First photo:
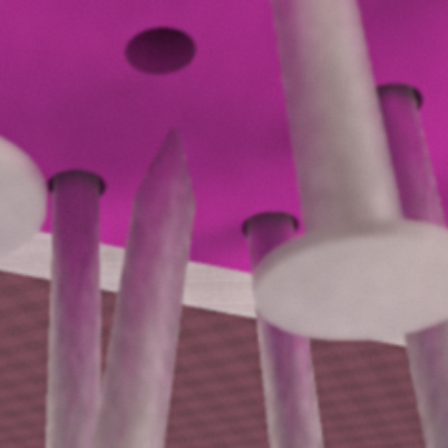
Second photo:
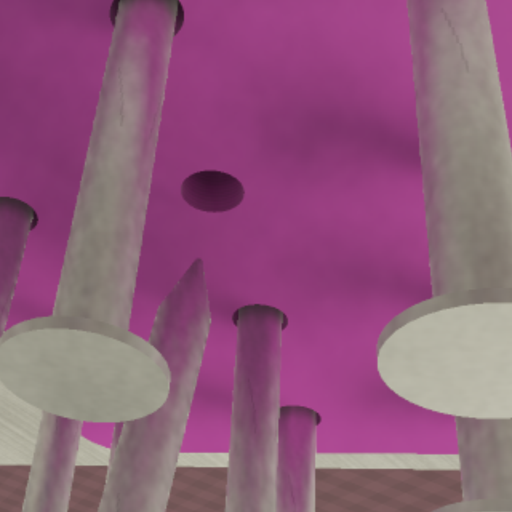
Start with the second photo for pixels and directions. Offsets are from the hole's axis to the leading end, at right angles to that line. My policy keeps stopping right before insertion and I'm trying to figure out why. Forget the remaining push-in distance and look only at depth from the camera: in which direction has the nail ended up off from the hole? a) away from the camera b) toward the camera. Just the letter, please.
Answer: a
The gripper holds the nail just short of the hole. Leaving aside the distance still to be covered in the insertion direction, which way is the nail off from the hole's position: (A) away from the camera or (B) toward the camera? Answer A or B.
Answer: A
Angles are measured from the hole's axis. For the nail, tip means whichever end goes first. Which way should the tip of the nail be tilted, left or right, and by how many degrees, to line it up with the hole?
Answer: Left, 6.4 degrees
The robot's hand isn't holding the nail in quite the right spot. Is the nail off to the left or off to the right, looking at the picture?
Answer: It's off to the left.
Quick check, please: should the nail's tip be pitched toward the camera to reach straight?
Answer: Yes
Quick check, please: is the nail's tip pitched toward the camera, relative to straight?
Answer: No
